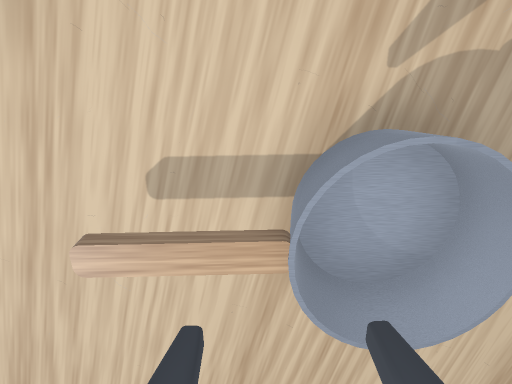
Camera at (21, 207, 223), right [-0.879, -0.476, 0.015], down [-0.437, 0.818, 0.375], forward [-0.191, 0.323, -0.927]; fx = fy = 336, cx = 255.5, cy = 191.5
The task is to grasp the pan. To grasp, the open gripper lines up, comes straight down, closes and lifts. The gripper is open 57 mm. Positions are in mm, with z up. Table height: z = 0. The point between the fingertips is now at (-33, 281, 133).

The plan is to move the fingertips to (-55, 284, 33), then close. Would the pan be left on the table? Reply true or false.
true

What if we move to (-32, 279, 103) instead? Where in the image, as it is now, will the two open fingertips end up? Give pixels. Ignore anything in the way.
(212, 278) and (344, 275)

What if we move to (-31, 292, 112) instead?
(195, 313) and (332, 309)

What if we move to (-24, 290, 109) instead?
(183, 297) and (319, 294)

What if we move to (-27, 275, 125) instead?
(200, 302) and (357, 299)
